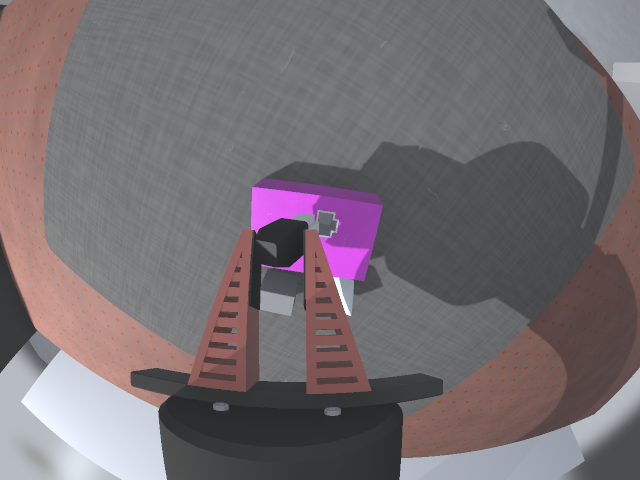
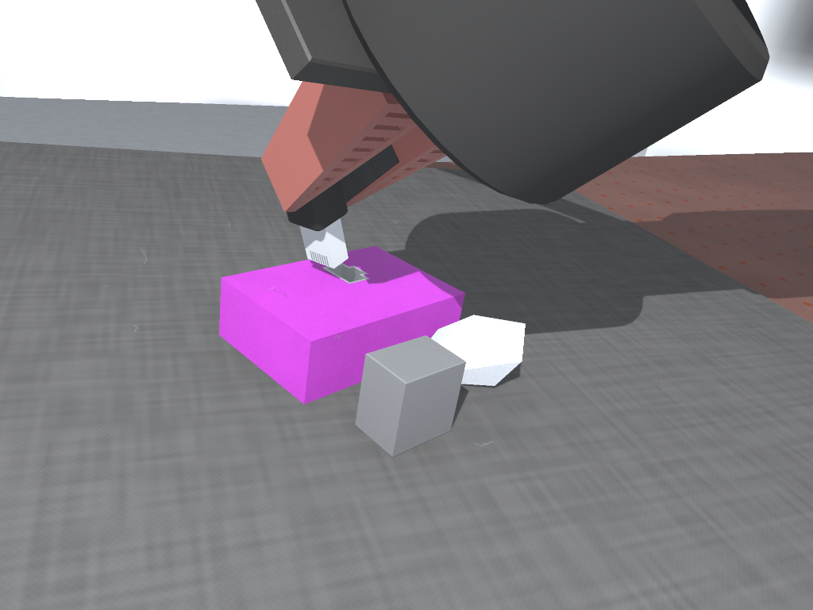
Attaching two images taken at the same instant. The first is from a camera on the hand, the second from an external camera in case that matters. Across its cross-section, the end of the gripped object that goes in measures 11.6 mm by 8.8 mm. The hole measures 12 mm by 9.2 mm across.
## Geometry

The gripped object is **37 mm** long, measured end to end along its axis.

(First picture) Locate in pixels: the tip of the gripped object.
(308, 225)

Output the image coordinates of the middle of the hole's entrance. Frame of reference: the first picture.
(324, 224)

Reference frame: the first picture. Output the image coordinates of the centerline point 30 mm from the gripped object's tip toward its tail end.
(275, 247)

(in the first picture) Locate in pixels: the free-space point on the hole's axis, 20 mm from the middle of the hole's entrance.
(322, 242)

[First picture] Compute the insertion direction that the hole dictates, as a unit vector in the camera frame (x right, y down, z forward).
[0.07, -0.44, 0.89]

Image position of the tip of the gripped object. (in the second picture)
(328, 259)

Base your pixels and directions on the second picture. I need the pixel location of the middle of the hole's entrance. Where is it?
(345, 273)

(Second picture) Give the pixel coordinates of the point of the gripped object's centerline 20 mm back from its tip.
(315, 202)

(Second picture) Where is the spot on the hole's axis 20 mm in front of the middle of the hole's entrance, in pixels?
(353, 214)

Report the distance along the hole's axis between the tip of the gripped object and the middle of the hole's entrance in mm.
6.1 mm

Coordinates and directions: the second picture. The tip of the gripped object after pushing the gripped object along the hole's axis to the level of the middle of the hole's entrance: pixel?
(326, 276)

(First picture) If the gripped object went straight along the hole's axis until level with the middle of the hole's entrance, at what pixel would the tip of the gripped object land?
(309, 220)

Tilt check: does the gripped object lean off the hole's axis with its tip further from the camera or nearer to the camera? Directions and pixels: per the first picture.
Further

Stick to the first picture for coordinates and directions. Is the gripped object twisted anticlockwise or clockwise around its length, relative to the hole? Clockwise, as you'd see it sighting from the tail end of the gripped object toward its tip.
Anticlockwise

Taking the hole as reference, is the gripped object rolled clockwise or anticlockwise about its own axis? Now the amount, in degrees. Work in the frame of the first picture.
Anticlockwise, 7°

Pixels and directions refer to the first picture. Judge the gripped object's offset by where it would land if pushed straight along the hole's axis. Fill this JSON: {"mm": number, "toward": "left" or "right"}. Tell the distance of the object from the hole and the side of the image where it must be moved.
{"mm": 7.7, "toward": "right"}

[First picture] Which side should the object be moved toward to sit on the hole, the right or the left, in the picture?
right

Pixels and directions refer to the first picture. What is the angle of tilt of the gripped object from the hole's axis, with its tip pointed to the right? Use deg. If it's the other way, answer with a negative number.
19

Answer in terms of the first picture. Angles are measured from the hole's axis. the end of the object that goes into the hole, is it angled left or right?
right

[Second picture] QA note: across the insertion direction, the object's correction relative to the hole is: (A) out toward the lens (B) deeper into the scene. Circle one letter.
B

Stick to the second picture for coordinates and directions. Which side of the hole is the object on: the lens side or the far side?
the lens side
